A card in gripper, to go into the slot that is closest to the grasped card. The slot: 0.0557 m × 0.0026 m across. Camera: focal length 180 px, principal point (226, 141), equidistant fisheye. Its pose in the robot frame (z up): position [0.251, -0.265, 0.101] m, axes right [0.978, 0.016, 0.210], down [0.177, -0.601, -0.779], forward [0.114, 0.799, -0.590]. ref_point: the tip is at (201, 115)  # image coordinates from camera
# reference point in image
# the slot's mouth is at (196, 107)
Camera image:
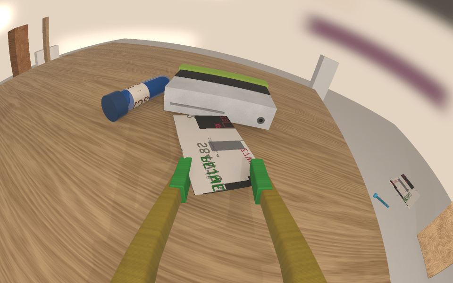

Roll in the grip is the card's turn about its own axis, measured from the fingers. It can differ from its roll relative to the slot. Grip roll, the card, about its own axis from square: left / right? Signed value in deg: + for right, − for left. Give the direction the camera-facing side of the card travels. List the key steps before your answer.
Across its tip, its midline runs from (174, 115) to (225, 116)
Square in the fingers, that would run from (174, 120) to (226, 111)
So it's rolled about 13° right
Answer: 13
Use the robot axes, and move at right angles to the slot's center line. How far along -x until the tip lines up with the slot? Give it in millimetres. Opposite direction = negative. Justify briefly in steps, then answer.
Move right ≈ -6.1 mm, along [0.99, 0.00, -0.14]
Move to the far side ≈ -1.3 mm, along [-0.14, 0.00, -0.99]
x: -6.1 × 0.99 + -1.3 × -0.14 = -5.9 mm
Answer: 5.9
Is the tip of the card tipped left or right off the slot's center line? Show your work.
Tip at (201, 115)
50 mm back along its center line: (217, 150)
If it were straight, that would be at (192, 149)
The difference has a component of 25.5 px right
At about 1.35 px/mm, that's 25.5 / 1.35 = 18.9 mm
Its rear end leans asin(18.9 / 50) = 22° that way, so its tip points left
Answer: Left
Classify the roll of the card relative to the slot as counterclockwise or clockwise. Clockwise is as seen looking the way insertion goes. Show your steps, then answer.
Across its tip, its midline runs from (174, 115) to (225, 116)
Matched to the slot, that would run from (174, 116) to (225, 115)
So it's rolled about 2° clockwise
Answer: Clockwise
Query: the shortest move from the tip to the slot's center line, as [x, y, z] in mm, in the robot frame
[-5.9, 0.0, 2.1]
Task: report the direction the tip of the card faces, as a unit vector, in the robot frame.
[-0.38, 0.92, 0.01]
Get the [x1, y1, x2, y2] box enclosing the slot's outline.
[170, 102, 224, 114]
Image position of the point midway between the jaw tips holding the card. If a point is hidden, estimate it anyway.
(221, 165)
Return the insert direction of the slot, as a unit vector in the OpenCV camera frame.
[0.02, -0.60, 0.80]
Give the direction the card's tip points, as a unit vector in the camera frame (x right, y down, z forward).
[-0.36, -0.63, 0.69]
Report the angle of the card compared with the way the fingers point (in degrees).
26
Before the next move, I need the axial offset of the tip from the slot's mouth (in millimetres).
10.3
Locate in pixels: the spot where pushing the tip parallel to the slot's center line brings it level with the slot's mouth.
(202, 110)
